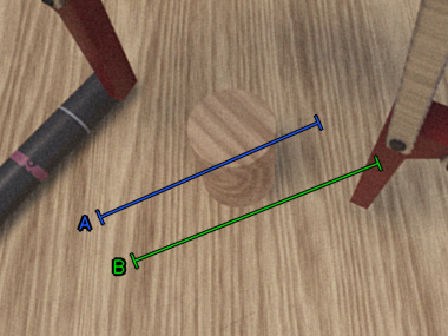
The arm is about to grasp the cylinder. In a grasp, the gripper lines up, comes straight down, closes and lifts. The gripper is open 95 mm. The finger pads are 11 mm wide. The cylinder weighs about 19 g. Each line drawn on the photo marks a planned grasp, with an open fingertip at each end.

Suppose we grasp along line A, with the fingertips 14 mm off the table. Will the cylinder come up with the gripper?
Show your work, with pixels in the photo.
Open fingertips: [100, 217] and [318, 122]
Way in: clear.
The fingers overlap it by 28 mm from their tips.
Width at the pads: 30 mm
Once gripped, the pads press on it head-on.
Weight: about 19 g
Center of mass: [235, 152], 1 mm horizontally from the middle of where it's gripped
The pads can hold that.
Answer: Yes
